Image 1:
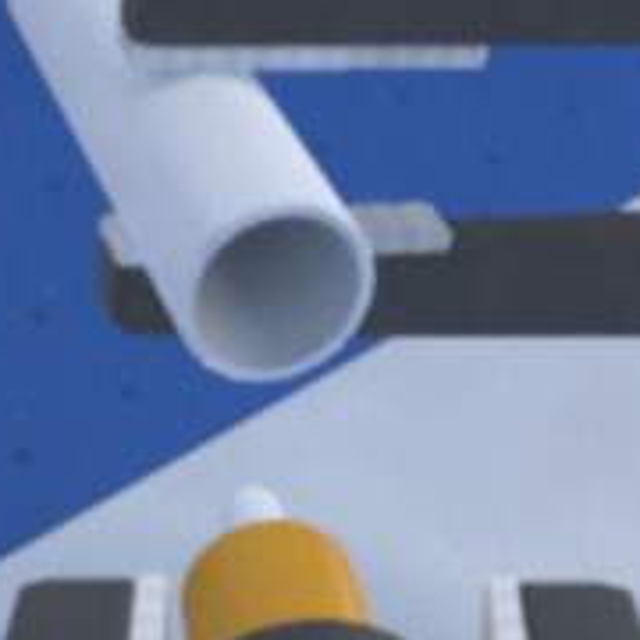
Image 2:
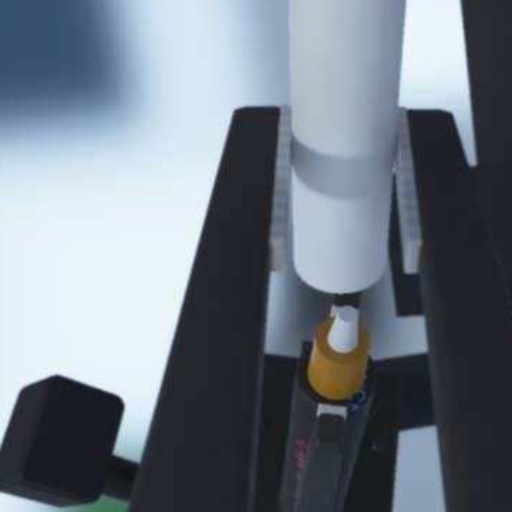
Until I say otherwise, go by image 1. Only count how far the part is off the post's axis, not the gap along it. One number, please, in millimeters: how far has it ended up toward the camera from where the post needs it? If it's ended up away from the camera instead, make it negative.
+2 mm
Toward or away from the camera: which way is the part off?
Toward the camera
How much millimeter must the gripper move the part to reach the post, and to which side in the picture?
6 mm to the left
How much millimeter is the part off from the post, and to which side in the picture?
6 mm to the right
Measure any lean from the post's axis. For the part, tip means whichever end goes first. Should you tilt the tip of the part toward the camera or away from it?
toward
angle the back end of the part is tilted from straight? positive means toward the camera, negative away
+7°
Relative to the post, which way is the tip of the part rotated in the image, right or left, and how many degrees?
Right, 9 degrees
